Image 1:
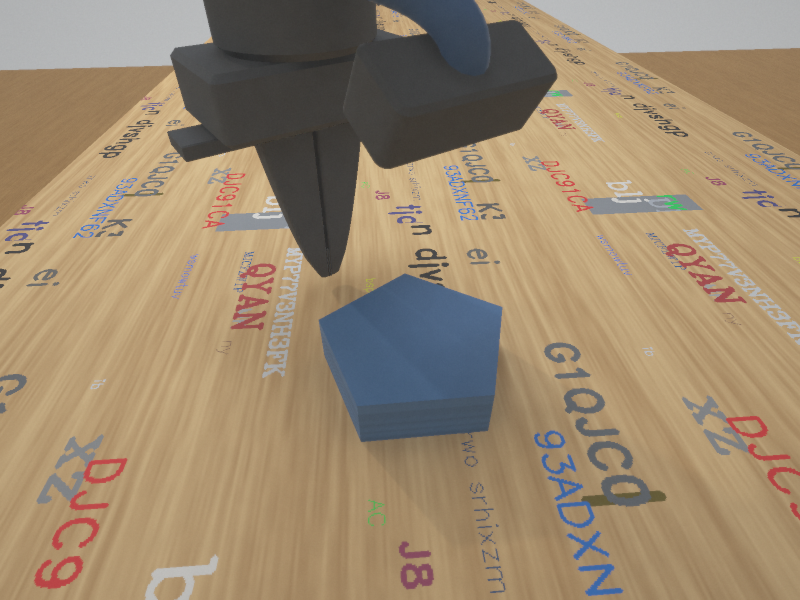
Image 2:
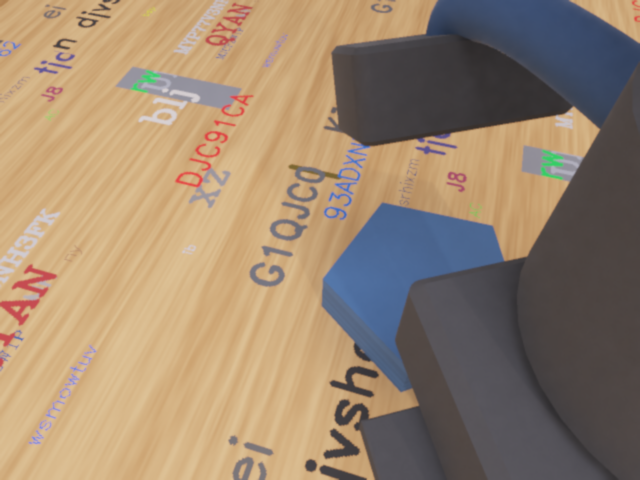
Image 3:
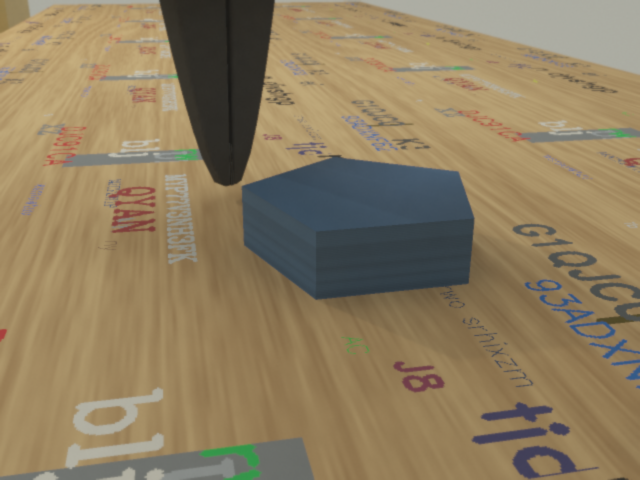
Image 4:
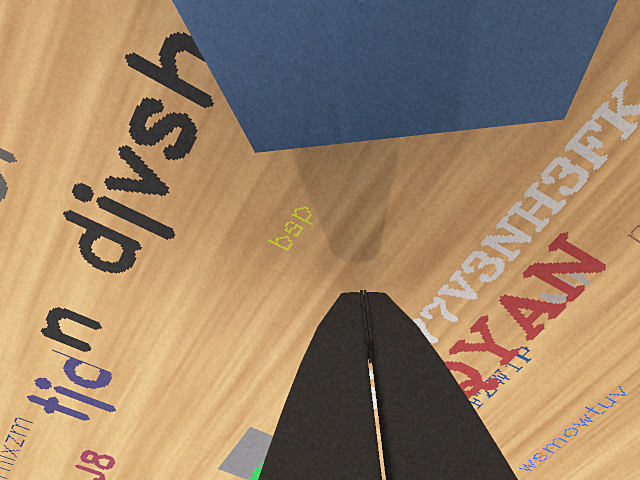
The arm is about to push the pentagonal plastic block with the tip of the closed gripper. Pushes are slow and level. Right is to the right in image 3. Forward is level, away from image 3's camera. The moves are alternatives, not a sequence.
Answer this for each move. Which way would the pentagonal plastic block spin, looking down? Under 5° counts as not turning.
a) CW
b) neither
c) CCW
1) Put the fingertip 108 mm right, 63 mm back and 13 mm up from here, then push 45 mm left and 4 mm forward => b
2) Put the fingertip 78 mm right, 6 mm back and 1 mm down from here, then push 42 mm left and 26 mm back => c
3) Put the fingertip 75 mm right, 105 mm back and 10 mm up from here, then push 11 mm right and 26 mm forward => c
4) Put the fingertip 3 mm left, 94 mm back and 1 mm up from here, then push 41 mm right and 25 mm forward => b
